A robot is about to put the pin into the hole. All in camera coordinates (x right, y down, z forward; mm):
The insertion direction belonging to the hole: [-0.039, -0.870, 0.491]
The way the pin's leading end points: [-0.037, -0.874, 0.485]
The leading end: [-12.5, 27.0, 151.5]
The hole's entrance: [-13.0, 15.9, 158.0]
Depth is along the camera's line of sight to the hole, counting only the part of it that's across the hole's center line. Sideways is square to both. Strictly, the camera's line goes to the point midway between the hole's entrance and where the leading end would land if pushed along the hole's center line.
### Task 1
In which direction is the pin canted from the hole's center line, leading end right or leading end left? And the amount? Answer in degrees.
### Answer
0 degrees
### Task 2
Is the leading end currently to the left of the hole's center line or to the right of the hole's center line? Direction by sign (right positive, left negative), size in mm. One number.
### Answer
0
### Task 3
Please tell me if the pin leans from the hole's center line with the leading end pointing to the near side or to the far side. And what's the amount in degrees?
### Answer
0 degrees
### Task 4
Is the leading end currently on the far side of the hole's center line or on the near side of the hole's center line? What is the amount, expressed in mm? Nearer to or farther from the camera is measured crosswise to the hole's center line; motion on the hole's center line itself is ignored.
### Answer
0 mm
